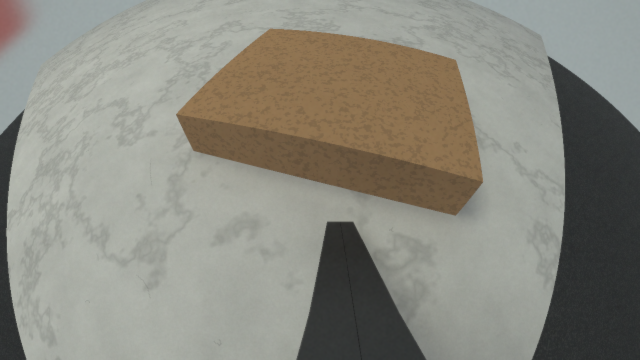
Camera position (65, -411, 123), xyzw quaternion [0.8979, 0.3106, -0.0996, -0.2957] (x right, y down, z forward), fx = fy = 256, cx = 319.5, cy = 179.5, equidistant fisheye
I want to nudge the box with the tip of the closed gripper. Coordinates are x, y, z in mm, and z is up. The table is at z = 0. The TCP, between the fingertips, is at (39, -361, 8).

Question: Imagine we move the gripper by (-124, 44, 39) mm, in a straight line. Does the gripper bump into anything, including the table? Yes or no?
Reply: Yes
